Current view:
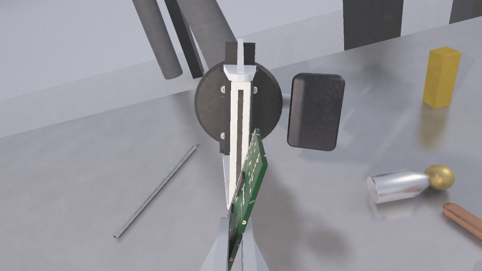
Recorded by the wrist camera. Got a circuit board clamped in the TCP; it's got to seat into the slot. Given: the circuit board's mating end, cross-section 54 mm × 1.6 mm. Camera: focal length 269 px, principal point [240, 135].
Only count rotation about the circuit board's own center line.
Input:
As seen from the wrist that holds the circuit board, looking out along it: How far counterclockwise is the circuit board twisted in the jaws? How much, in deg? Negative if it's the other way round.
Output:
-15
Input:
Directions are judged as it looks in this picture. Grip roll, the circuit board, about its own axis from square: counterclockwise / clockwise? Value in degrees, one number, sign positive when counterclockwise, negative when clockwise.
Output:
-15
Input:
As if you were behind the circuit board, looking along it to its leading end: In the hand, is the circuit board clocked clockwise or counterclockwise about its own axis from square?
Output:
clockwise
